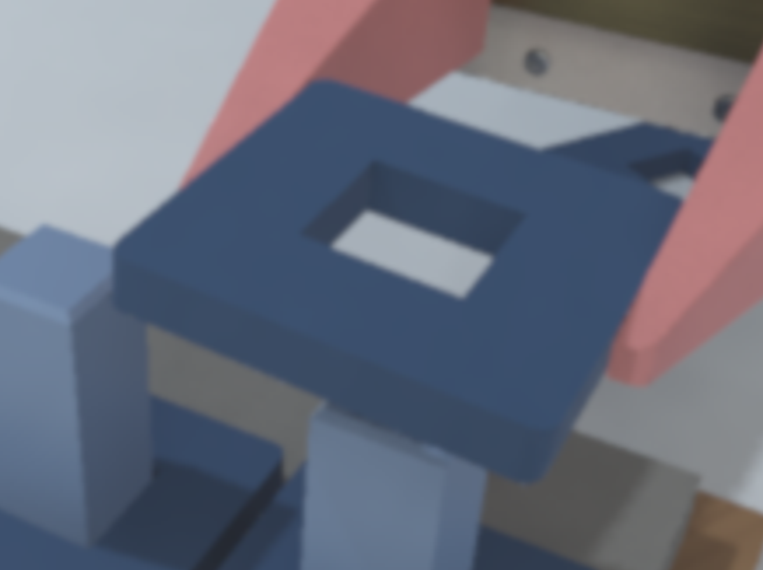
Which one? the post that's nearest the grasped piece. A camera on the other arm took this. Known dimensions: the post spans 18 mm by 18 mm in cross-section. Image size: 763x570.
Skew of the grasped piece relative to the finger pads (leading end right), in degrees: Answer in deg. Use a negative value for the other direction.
-3.6

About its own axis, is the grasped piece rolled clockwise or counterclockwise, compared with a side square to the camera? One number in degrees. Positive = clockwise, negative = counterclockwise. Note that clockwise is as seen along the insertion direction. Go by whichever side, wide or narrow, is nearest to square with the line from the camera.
+18.2

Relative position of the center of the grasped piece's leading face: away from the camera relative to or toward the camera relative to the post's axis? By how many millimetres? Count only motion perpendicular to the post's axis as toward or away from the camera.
Toward, 0.5 mm

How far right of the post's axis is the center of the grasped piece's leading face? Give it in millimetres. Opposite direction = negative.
-1.8

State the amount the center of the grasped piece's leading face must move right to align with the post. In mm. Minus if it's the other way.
+1.8

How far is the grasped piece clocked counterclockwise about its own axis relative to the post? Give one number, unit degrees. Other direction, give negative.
0.0

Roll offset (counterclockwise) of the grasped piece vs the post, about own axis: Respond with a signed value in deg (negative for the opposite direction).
0.0
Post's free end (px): x=408, y=393
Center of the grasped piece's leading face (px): x=405, y=276
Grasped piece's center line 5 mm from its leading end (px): x=412, y=241
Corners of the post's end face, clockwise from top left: x=378, y=339, x=490, y=379, x=441, y=451, x=323, y=407
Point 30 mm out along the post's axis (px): x=430, y=187
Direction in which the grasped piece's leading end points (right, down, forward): [-0.08, 0.80, 0.60]
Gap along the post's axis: 17.9 mm
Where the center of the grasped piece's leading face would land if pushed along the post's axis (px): x=393, y=394
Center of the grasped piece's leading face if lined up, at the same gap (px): x=421, y=275
